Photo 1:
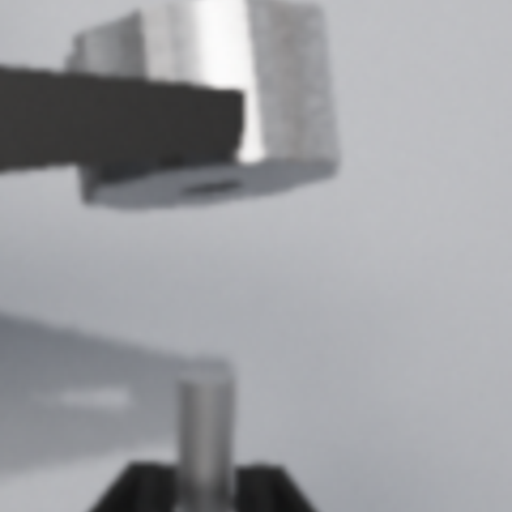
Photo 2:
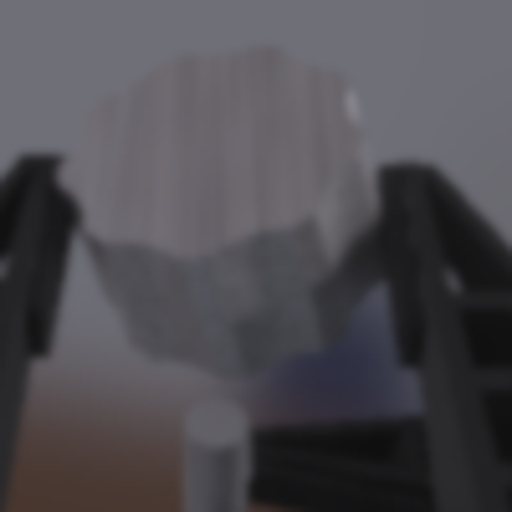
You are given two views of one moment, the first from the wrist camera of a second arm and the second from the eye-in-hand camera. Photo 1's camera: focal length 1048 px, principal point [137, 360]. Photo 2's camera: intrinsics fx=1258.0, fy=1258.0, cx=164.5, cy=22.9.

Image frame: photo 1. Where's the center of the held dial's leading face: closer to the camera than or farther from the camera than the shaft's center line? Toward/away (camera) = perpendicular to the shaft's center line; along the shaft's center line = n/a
closer
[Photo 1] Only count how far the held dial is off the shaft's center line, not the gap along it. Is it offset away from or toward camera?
Toward
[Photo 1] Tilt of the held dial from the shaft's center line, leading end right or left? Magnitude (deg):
right, 8 deg
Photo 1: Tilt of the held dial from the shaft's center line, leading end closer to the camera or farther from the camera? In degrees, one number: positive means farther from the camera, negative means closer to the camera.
-13
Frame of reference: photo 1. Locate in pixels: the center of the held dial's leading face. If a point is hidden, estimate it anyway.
[211, 188]
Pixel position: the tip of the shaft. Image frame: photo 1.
[207, 376]
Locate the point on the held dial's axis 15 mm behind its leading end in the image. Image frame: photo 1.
[196, 59]
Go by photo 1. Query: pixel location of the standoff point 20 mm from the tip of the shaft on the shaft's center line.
[210, 214]
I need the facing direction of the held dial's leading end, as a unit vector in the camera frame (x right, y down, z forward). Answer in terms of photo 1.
[0.12, 0.99, 0.01]
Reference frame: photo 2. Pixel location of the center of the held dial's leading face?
[245, 262]
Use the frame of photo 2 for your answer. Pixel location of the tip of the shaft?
[216, 423]
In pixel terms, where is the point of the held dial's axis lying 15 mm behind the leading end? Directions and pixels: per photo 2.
[214, 158]
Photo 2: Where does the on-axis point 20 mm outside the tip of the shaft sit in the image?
[219, 285]
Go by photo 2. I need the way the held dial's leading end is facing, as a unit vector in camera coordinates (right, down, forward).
[0.24, 0.79, 0.56]
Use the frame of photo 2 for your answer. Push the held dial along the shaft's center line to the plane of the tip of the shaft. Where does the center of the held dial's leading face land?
[240, 423]
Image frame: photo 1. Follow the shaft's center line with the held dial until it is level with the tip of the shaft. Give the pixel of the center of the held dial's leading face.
[207, 382]
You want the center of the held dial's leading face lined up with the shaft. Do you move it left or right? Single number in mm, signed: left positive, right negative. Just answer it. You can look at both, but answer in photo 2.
2.7
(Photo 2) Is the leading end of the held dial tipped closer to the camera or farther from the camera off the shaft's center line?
farther
